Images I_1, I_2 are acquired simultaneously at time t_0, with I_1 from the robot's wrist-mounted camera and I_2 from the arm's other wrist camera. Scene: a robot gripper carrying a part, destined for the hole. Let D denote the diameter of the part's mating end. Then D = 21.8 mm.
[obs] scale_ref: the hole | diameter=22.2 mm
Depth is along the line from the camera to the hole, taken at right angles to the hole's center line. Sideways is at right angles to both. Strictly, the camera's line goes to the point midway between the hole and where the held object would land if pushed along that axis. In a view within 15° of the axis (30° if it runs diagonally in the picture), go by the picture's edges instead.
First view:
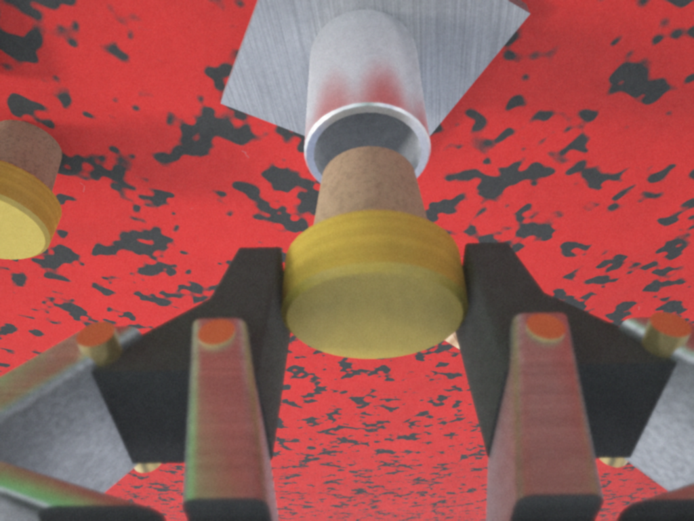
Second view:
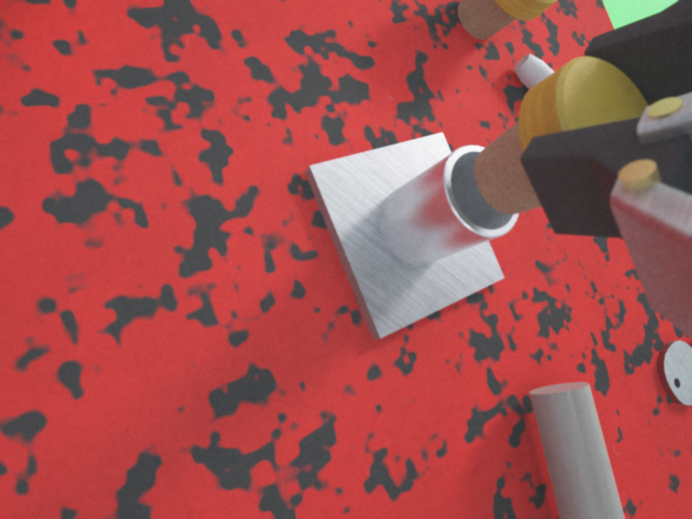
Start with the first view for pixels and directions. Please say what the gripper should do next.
It's lined up and straight, so slide it straight in.
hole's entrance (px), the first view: (367, 156)
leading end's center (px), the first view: (368, 182)
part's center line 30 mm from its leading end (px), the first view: (374, 314)
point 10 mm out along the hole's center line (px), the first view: (368, 191)
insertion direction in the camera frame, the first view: [0.00, -0.81, 0.58]
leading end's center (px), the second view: (503, 179)
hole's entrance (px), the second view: (484, 189)
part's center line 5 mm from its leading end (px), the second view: (517, 172)
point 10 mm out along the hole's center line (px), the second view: (511, 175)
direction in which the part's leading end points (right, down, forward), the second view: [-0.45, 0.23, 0.87]
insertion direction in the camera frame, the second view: [-0.45, 0.23, 0.87]
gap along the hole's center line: 7.3 mm
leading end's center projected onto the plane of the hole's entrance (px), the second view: (483, 189)
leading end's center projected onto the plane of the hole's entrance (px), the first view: (367, 156)
